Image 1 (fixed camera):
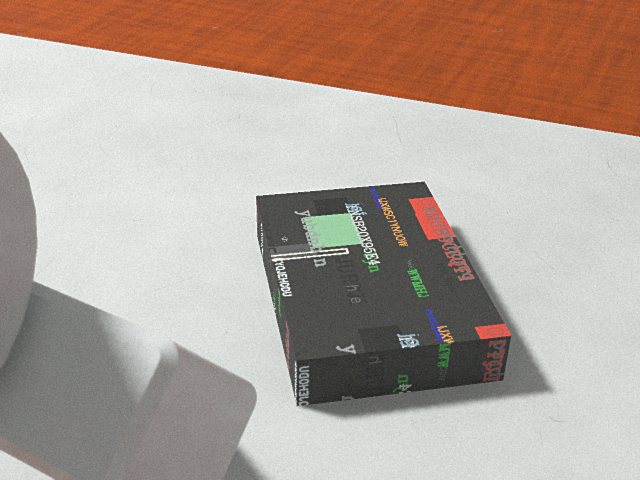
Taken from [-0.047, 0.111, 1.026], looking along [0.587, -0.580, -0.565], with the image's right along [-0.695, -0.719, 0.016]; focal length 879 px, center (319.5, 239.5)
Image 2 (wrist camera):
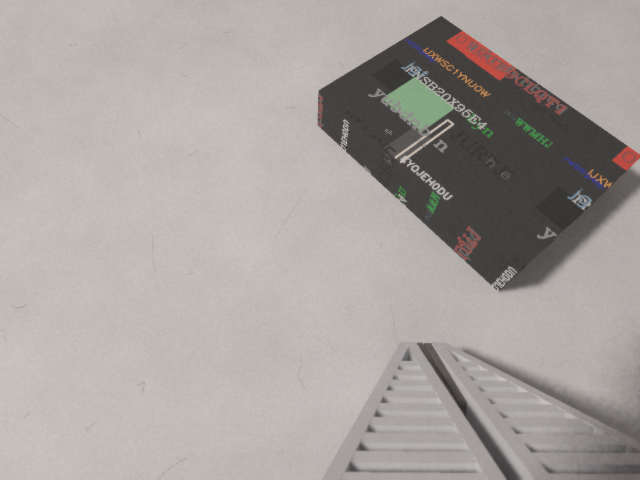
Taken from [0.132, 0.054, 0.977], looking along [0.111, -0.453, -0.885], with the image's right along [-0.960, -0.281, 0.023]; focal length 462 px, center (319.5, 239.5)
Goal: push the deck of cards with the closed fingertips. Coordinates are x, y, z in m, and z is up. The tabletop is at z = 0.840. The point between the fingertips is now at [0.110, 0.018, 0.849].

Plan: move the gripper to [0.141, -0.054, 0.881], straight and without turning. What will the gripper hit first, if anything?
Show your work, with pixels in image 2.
Path of the gripper's tip: [421, 366] to [388, 73]
Height above the table: 0.009 m to 0.041 m
Nothing is in the way.
Answer: Nothing
